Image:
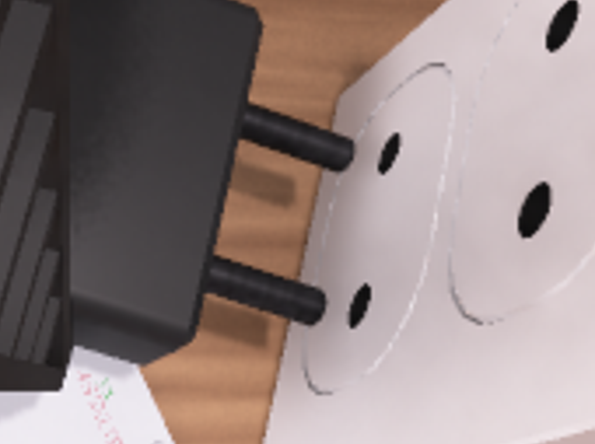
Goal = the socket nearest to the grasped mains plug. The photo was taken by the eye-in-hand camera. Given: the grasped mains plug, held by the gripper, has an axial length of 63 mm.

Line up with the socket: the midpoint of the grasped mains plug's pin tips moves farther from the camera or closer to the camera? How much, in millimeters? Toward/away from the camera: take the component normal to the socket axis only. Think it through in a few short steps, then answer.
Tip at (334, 231), socket at (374, 228)
Gap along the axis ≈ 2.5 mm
Pushed straight in, it lands at (353, 238)
Its miss has a component of 15.9 px farther from the camera
Scale that way ≈ 3.05 px/mm
Offset = 15.9 / 3.05 = 5.2 mm
Final answer: 5.2 mm closer

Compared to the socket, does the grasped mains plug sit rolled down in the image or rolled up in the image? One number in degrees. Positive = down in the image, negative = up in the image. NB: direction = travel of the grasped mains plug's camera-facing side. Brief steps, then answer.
Across its tip, its midline runs from (316, 326) to (351, 141)
Matched to the socket, that would run from (318, 325) to (349, 142)
So it's rolled about 3° down in the image
Final answer: 3

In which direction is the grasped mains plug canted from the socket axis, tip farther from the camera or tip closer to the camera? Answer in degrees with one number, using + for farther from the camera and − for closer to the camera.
3

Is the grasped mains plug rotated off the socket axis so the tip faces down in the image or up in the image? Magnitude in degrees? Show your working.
Tip at (334, 231)
30 mm back along its center line: (92, 149)
If it were straight, that would be at (92, 143)
The difference has a component of 5.7 px down in the image
At about 9.01 px/mm, that's 5.7 / 9.01 = 0.6 mm
Its rear end leans asin(0.6 / 30) = 1° that way, so its tip points up in the image
Final answer: 1 degree up

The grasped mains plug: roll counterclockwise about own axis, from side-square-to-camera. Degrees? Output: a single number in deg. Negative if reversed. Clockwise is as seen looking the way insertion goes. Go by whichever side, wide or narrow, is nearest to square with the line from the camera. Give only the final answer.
22

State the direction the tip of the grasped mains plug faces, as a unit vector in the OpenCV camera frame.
[0.93, 0.31, 0.22]

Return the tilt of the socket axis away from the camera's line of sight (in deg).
70

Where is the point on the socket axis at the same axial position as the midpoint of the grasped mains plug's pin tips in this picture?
(354, 220)
